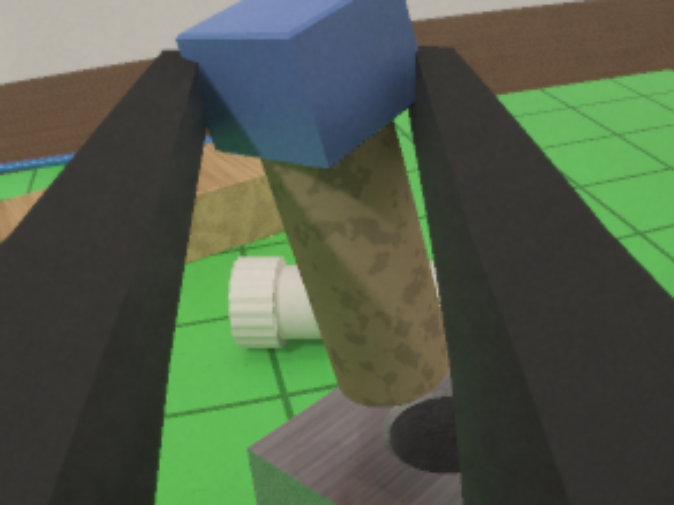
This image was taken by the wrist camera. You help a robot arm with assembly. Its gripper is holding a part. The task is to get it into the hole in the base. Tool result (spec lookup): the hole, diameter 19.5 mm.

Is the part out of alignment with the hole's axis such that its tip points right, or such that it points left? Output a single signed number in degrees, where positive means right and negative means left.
9.8
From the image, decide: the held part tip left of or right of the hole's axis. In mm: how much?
8.3 mm left
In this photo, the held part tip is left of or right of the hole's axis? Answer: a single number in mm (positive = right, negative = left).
-8.3
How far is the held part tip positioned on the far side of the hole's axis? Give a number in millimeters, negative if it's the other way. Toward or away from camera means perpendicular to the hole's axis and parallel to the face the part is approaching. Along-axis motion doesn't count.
0.4
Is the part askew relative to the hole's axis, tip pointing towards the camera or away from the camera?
Away
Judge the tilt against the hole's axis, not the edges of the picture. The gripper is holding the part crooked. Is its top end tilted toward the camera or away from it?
toward
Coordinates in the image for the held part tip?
[395, 372]
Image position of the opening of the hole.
[449, 427]
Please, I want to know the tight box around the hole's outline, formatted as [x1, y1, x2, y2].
[388, 391, 509, 468]
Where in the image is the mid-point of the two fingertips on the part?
[308, 79]
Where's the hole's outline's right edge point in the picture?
[509, 424]
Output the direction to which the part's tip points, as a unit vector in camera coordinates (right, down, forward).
[0.29, 0.86, 0.41]
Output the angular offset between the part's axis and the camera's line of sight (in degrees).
49.5
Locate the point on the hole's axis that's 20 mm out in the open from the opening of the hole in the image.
[448, 324]
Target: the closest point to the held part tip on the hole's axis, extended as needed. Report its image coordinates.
[449, 371]
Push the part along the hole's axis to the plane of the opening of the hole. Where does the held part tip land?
[397, 428]
